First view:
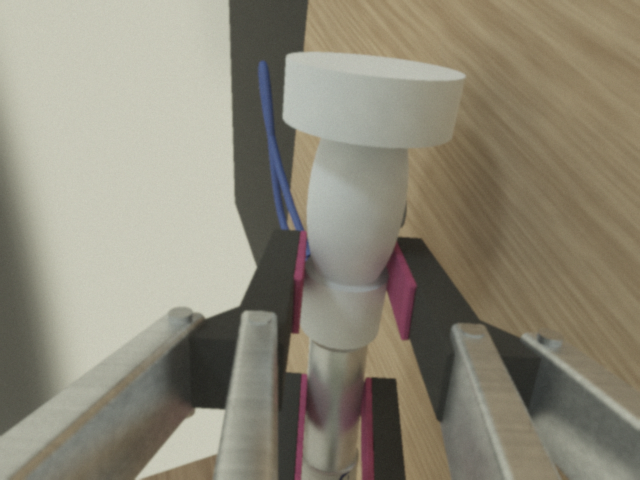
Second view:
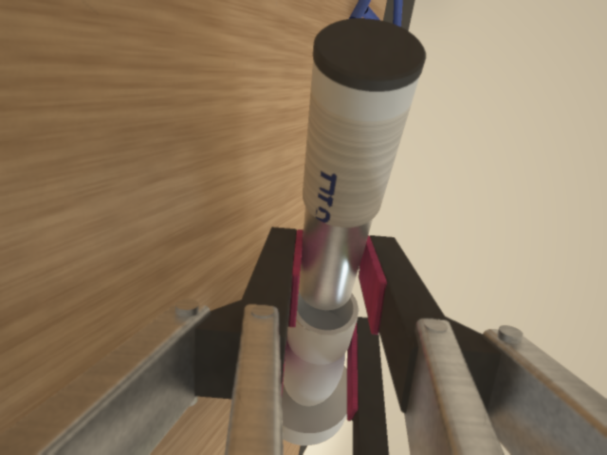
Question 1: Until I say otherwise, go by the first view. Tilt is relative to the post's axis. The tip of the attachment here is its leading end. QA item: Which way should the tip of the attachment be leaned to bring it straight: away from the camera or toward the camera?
The tip should be leaned 8° toward the camera.
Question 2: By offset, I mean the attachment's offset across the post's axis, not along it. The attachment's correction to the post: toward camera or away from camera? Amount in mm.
Away from camera, 4.4 mm.
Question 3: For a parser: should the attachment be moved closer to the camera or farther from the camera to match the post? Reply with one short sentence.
It should be moved farther from the camera.
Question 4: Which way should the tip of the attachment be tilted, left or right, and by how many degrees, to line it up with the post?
Right, 2 degrees
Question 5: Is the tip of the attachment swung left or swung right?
It's swung left.
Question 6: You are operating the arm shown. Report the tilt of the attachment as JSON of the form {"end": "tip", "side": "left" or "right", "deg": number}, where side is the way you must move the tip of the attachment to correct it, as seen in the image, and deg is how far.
{"end": "tip", "side": "right", "deg": 2}
